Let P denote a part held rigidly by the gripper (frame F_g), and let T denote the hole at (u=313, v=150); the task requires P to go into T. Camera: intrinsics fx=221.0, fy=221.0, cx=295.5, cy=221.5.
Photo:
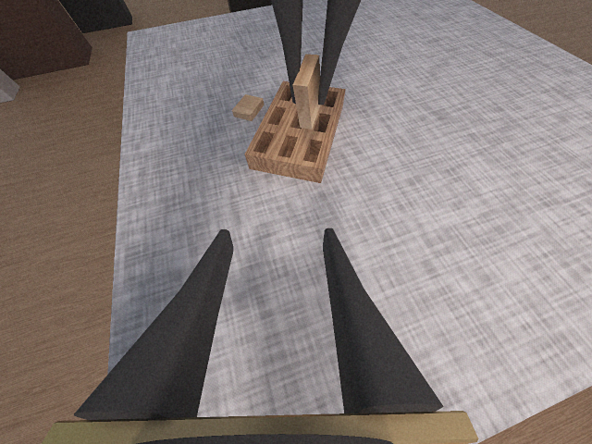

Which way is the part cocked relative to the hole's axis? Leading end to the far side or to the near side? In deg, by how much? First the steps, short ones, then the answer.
Leading end at (310, 115)
30 mm back along its center line: (307, 82)
If it were straight, that would be at (311, 77)
The difference has a component of 3.8 px to the near side
At about 0.81 px/mm, that's 3.8 / 0.81 = 4.7 mm
Its rear end leans asin(4.7 / 30) = 9° that way, so its leading end points to the far side
Answer: Far side, 9°
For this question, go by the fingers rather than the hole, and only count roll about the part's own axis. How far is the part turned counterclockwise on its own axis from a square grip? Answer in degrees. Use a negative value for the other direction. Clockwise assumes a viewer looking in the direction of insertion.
-13
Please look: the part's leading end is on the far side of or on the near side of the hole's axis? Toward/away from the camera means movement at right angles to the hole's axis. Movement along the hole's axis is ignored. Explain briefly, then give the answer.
Leading end at (310, 115), hole at (313, 150)
Gap along the axis ≈ 57.2 mm
Pushed straight in, it lands at (309, 163)
Its miss has a component of 13.2 px to the near side
Scale that way ≈ 0.69 px/mm
Offset = 13.2 / 0.69 = 19.1 mm
Answer: Near side
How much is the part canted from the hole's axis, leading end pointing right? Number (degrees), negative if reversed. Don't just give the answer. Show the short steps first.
Leading end at (310, 115)
30 mm back along its center line: (307, 82)
If it were straight, that would be at (311, 77)
The difference has a component of 4.1 px left
At about 1.41 px/mm, that's 4.1 / 1.41 = 2.9 mm
Its rear end leans asin(2.9 / 30) = 6° that way, so its leading end points right
Answer: 6
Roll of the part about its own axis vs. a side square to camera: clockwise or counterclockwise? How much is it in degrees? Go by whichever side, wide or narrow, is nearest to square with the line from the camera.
Clockwise, 21°
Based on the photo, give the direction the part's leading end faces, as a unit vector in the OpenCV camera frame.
[0.14, 0.33, 0.93]
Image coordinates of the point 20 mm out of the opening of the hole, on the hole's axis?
(313, 135)
